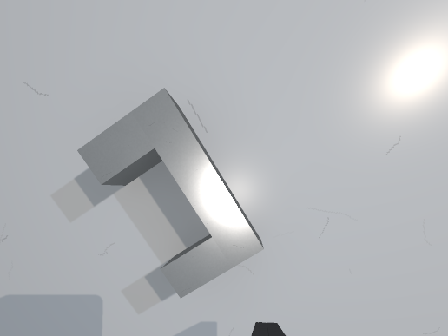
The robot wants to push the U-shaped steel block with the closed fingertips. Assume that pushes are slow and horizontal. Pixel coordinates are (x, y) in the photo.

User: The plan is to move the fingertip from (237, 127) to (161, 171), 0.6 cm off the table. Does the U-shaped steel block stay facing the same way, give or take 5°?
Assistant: No
